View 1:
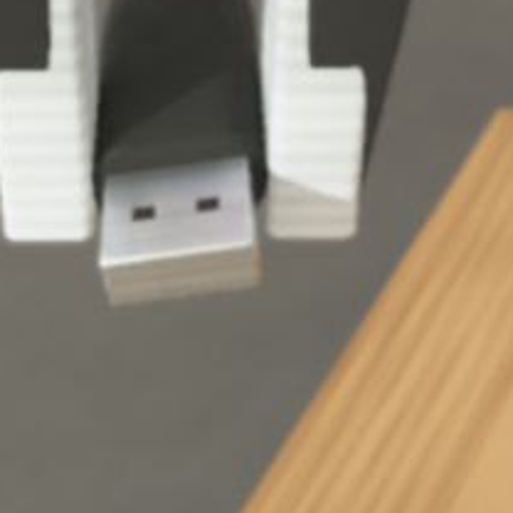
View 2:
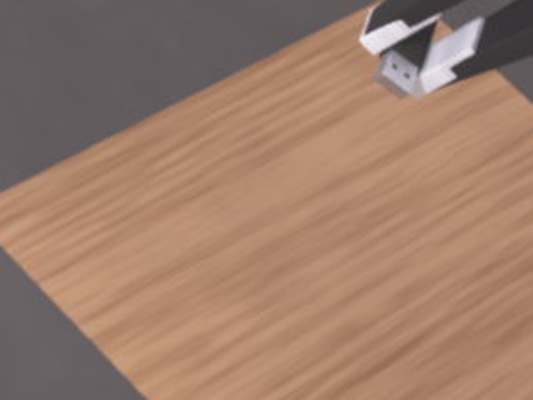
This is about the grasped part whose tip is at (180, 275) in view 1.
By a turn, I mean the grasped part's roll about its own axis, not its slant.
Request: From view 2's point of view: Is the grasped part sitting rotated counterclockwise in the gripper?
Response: yes
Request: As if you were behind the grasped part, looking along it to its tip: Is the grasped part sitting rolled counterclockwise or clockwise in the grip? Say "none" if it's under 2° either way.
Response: clockwise
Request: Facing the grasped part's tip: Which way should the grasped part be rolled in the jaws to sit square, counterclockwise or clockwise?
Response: clockwise
